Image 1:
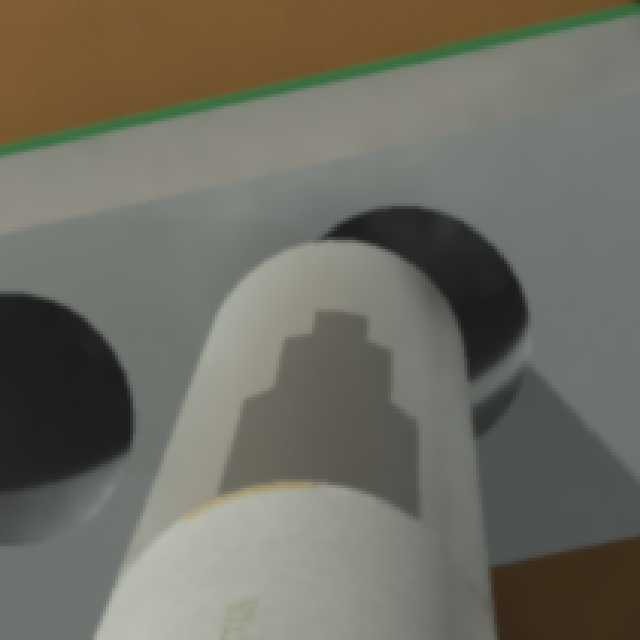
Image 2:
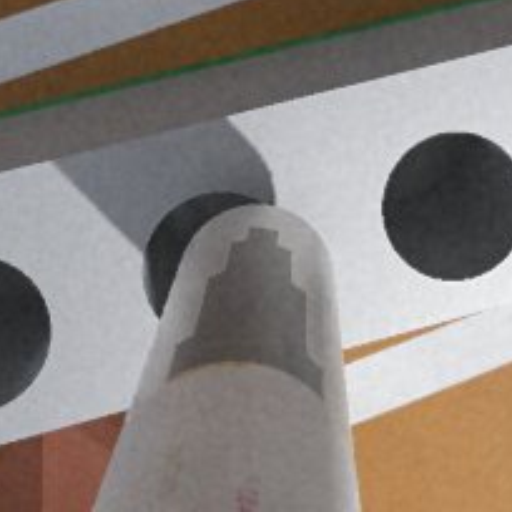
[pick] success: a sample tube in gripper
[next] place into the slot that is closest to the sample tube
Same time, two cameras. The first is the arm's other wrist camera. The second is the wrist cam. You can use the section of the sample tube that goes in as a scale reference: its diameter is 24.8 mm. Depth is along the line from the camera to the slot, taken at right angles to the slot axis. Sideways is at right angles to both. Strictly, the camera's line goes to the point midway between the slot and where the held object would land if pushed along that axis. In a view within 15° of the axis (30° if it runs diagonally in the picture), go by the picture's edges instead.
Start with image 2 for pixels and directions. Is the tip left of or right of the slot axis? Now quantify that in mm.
Right, 6 mm
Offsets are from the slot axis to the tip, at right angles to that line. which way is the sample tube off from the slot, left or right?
right
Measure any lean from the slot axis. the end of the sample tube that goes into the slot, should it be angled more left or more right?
left
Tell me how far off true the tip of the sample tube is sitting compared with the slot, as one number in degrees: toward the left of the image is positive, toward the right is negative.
-5°
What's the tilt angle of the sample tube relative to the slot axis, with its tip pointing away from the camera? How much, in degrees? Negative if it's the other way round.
1
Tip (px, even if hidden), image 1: [335, 368]
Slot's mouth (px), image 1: [403, 333]
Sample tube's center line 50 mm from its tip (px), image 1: [309, 577]
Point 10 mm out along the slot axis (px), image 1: [394, 362]
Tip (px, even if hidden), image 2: [256, 281]
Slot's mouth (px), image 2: [219, 268]
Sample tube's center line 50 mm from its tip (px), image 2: [241, 415]
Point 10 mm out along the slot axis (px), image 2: [220, 287]
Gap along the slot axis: 10 mm
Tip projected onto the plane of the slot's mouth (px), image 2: [253, 263]
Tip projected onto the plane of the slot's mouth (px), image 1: [347, 340]
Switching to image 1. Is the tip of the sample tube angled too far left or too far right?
Too far left
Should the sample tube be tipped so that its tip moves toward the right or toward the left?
Its tip should move toward the right.
